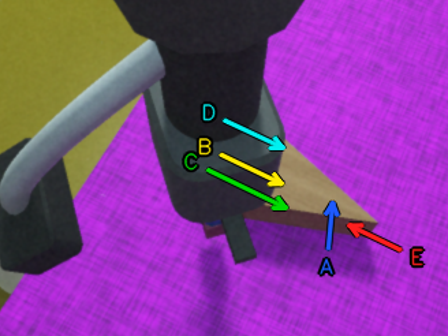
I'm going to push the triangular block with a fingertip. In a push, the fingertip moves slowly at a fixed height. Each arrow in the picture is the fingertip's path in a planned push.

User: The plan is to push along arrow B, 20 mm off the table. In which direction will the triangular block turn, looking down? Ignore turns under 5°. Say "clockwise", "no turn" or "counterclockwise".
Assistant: no turn
